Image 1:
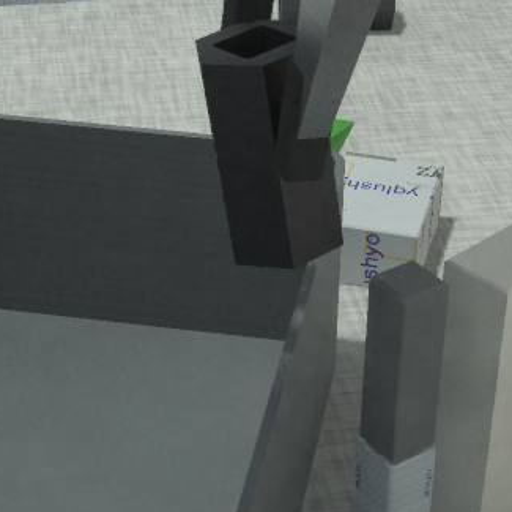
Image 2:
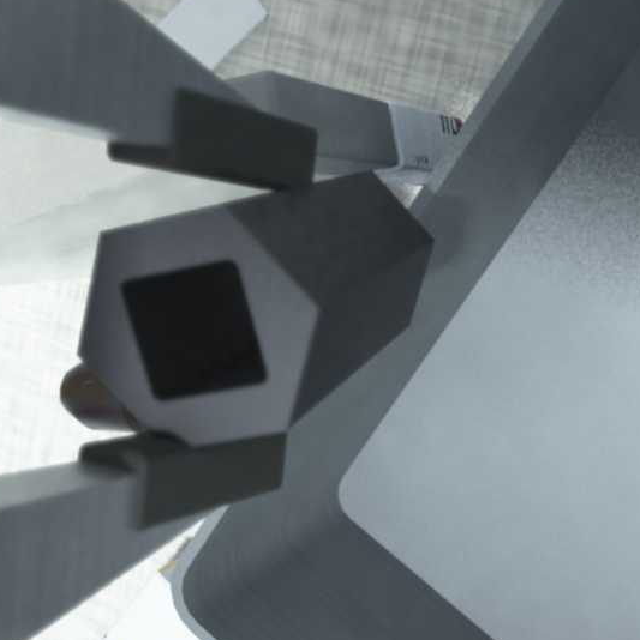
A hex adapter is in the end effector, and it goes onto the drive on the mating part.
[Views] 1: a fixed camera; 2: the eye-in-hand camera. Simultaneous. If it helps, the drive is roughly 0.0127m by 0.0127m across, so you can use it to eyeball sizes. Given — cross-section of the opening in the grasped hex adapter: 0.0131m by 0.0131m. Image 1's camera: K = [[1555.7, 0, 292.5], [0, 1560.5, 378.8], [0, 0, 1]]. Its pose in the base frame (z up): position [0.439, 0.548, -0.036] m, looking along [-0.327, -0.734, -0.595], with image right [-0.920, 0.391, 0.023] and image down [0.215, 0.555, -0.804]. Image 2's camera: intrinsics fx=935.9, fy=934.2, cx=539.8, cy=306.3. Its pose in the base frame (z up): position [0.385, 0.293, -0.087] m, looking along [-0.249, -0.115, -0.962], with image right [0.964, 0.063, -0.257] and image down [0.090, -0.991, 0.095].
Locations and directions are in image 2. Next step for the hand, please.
Tilt the hex adapter's tail end 6.6° toward the top of the picture and 7.0° away from the viewer, pivoting on its leading end. Shift the hex adapter 20 mm toward the top of the picture and 20 mm away from the viewer. Then slide it straight on.

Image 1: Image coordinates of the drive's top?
(409, 278)

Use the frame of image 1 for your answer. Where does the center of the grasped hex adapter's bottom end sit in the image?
(286, 241)

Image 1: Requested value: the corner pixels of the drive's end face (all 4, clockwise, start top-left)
(374, 274), (413, 259), (445, 282), (406, 297)

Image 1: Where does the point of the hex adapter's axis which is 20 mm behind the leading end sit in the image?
(273, 157)

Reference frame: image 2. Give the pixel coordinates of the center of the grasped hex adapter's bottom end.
(348, 257)

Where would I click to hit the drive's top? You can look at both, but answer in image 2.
(239, 117)

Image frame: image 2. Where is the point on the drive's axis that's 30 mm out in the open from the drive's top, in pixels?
(100, 92)

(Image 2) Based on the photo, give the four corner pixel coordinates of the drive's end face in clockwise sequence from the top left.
(203, 89), (264, 75), (276, 145), (215, 158)

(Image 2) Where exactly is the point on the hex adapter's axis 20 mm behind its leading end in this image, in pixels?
(294, 283)

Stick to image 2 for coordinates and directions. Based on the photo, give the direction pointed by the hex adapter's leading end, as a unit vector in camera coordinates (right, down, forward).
[0.14, -0.22, 0.97]

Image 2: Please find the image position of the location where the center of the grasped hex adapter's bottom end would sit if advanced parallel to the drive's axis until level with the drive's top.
(355, 256)

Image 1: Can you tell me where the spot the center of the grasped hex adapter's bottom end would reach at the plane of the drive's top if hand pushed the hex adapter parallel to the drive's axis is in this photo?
(285, 250)
